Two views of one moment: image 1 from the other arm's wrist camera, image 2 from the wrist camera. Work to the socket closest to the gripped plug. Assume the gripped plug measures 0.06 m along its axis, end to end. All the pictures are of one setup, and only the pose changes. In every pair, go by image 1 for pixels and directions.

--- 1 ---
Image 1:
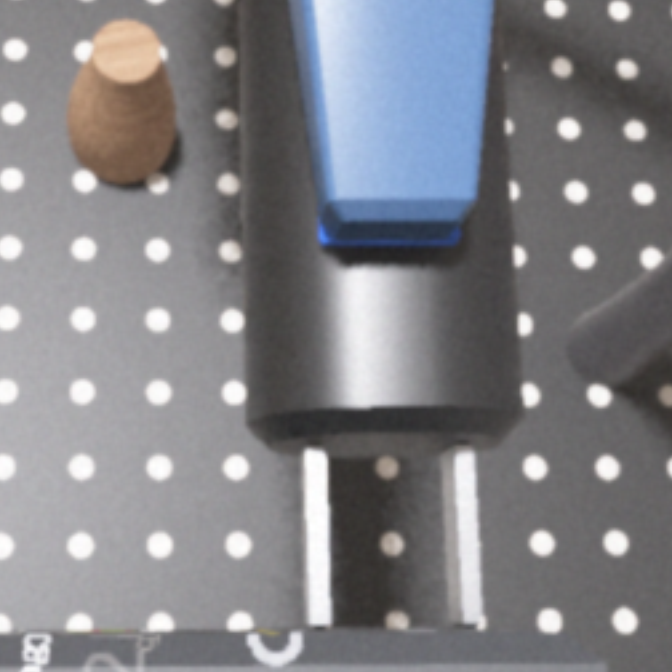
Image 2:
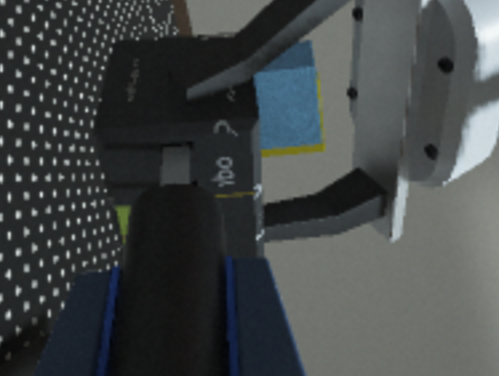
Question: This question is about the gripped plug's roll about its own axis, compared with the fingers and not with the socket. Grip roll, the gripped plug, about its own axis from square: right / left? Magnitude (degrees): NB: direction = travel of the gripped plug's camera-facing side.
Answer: 0°
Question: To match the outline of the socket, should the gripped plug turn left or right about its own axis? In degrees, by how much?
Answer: 0°
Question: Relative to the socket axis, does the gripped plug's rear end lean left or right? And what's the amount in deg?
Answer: 0°
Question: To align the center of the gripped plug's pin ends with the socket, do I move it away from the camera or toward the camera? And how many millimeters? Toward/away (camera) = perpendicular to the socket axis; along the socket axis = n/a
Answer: 0.0 mm
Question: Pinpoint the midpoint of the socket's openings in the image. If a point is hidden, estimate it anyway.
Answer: [391, 629]
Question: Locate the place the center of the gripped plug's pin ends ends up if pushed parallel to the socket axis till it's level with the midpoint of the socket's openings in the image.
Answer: [391, 629]
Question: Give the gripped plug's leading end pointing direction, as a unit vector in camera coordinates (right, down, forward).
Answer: [0.01, 0.98, -0.21]

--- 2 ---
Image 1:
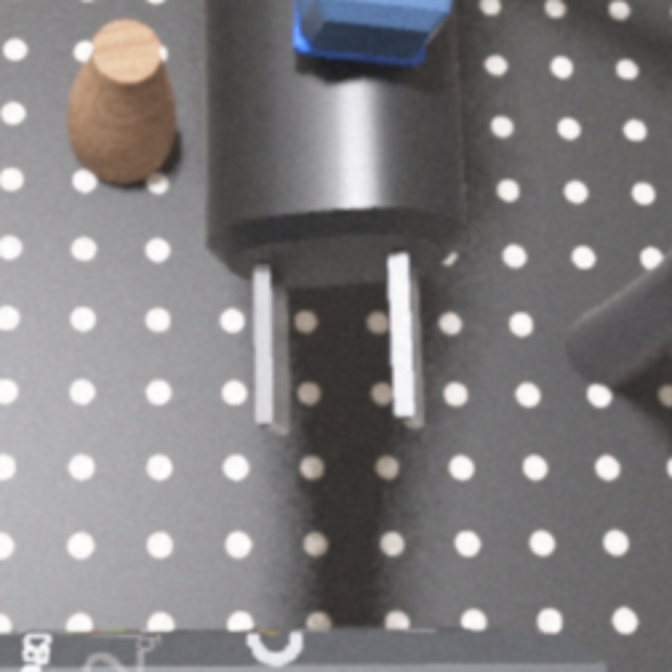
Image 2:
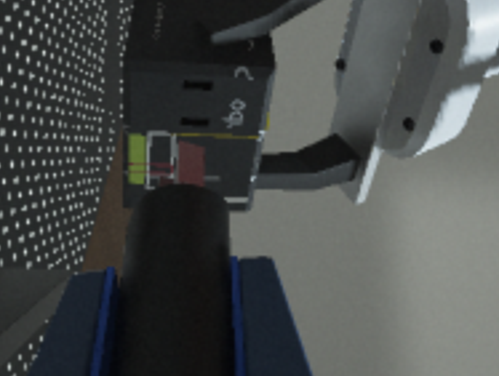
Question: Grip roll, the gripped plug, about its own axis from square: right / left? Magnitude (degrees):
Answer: Left, 27°
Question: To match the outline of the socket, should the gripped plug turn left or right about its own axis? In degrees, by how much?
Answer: Right, 18°
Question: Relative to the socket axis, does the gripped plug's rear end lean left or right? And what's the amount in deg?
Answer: 0°
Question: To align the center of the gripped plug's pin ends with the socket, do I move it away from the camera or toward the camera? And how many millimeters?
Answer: Toward, 3.0 mm
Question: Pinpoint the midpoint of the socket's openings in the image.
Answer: [391, 629]
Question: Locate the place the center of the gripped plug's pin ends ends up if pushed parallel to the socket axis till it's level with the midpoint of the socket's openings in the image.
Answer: [347, 629]
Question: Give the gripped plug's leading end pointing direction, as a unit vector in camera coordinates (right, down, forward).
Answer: [0.01, 0.98, -0.21]
